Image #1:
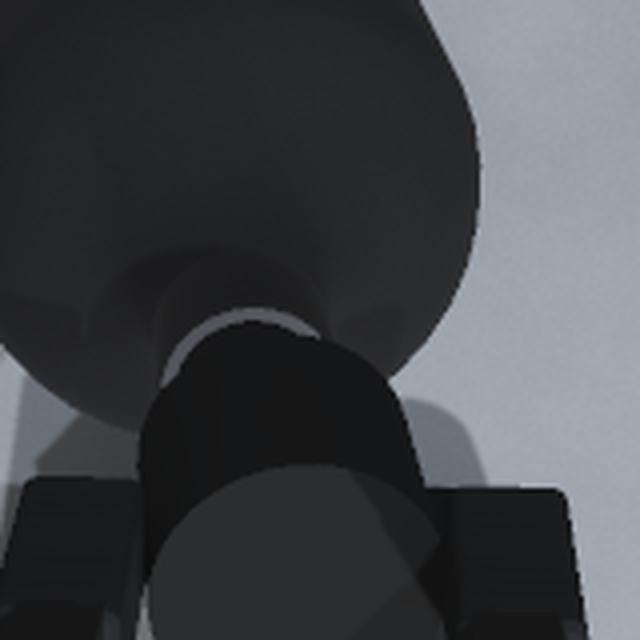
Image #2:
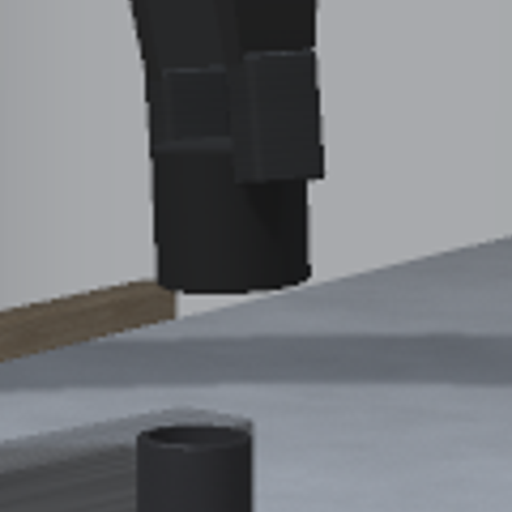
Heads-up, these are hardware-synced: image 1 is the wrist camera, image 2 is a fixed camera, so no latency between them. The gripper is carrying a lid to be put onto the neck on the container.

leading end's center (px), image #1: [273, 452]
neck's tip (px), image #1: [250, 390]
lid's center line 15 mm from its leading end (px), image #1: [294, 568]
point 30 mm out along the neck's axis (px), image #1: [281, 579]
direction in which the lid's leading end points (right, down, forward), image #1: [-0.12, -0.35, 0.93]
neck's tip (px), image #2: [195, 435]
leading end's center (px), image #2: [233, 281]
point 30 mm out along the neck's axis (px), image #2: [197, 213]
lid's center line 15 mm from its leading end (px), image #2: [228, 169]
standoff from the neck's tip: 0.0207 m
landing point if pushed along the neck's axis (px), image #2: [231, 433]
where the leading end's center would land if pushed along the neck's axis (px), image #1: [252, 333]
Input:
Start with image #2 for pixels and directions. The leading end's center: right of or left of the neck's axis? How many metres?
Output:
right, 0.0049 m
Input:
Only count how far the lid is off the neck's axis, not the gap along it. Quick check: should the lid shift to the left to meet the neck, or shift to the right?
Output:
It should shift to the left.
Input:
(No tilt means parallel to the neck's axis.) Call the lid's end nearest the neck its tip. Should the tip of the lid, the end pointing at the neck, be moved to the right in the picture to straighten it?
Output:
No
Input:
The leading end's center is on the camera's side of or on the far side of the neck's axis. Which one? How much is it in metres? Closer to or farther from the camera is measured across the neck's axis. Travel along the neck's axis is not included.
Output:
far side, 0.0019 m
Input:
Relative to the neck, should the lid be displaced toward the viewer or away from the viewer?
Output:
Toward the viewer
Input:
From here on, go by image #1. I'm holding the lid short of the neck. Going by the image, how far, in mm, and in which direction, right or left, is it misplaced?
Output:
1.0 mm, right
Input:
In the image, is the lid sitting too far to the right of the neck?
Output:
Yes
